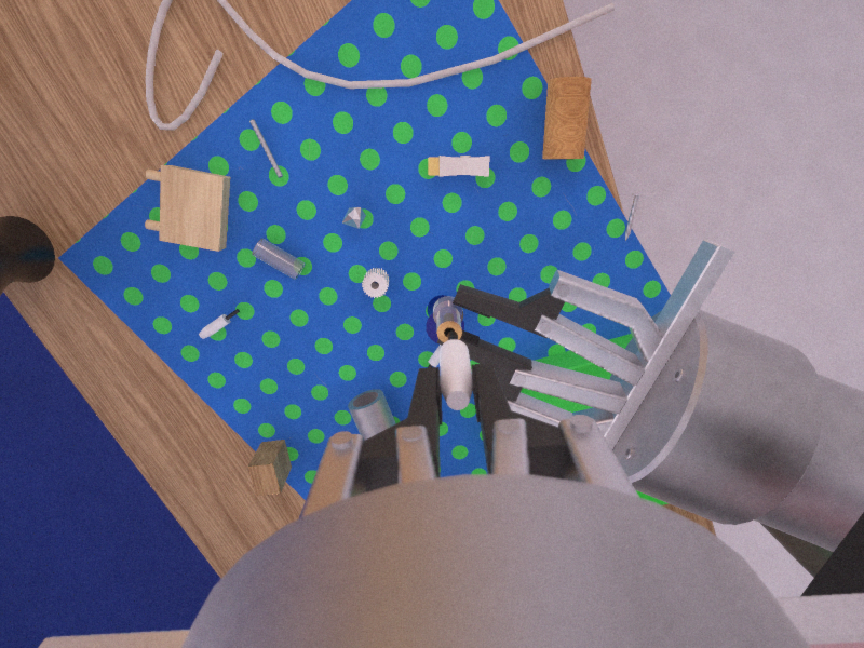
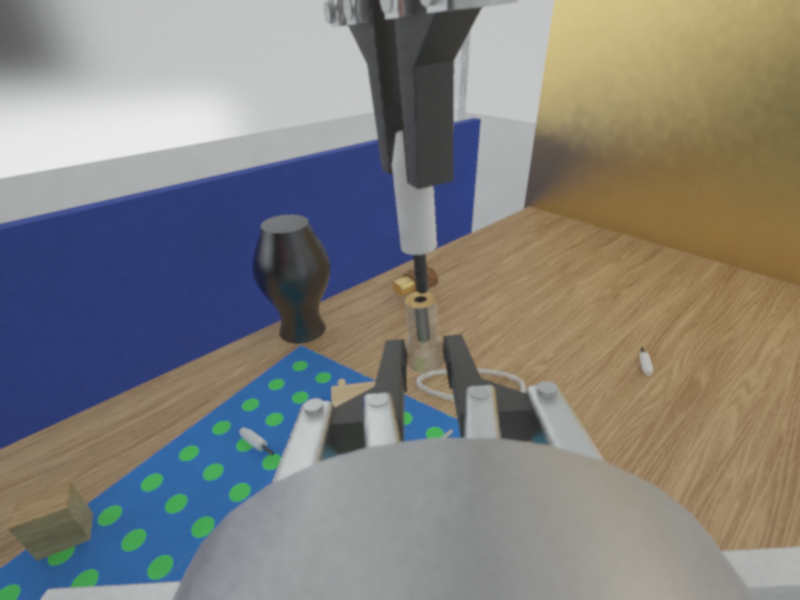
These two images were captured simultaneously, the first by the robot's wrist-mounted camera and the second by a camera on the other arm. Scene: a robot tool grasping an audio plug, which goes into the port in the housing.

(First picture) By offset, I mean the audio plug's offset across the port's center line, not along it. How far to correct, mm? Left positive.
1.0 mm

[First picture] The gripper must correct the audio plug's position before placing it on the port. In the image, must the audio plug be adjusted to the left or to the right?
To the left

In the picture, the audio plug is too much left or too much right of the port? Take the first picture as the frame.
Too much right
